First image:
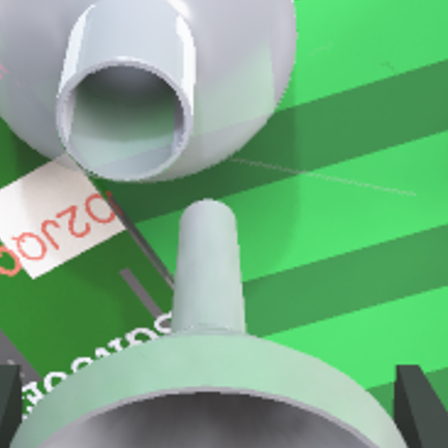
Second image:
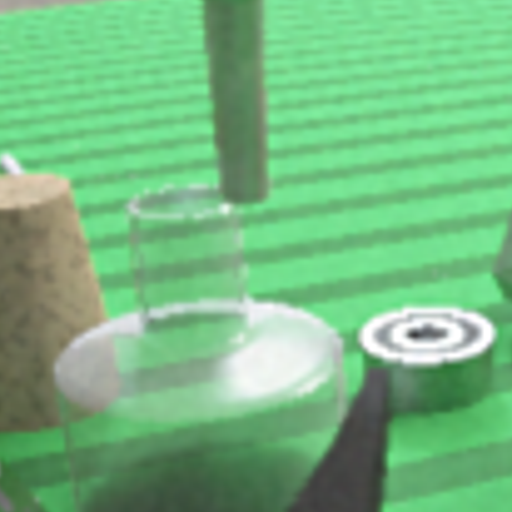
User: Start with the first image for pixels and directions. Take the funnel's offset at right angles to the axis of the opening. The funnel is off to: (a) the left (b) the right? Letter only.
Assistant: b

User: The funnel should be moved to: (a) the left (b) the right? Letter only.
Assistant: a

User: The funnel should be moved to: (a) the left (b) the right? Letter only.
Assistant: a

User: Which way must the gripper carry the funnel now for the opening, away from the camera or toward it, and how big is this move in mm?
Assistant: Toward the camera, 16.2 mm.

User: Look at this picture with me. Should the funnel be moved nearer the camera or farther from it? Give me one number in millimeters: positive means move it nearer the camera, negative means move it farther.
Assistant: +16.2 mm
